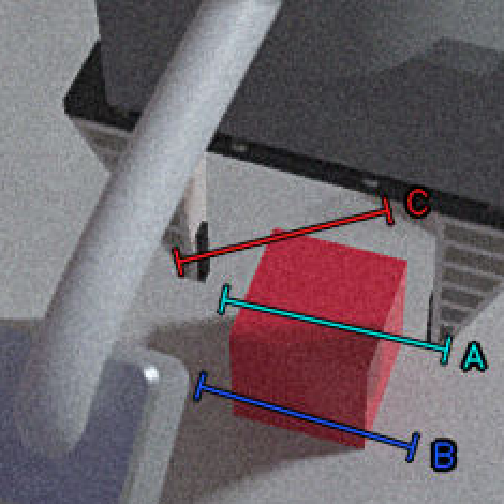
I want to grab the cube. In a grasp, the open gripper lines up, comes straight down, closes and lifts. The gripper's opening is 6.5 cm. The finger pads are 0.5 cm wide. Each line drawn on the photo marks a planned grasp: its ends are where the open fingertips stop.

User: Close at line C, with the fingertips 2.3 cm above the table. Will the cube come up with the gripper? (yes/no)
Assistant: no
